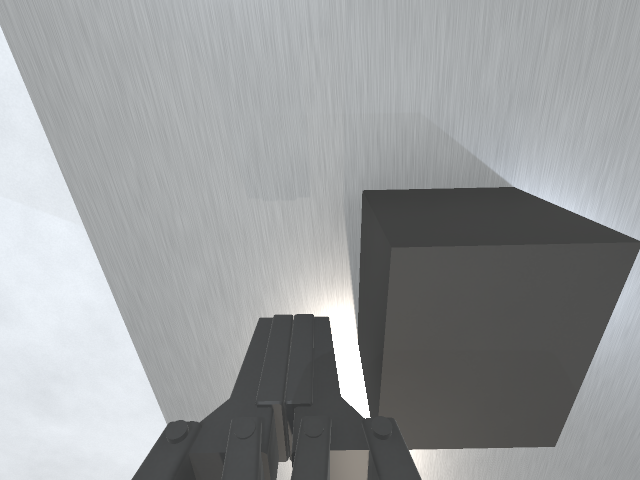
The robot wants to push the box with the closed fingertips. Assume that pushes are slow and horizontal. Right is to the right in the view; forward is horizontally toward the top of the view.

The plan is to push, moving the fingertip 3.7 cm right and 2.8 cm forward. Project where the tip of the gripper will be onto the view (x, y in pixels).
(406, 272)

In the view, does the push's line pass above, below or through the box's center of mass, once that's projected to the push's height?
Above it

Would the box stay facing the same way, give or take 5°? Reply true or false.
false

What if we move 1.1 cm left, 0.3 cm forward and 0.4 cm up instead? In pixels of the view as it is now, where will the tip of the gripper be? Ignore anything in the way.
(261, 341)

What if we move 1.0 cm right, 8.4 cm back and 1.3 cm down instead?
(321, 452)

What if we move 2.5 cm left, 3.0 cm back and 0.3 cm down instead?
(237, 394)
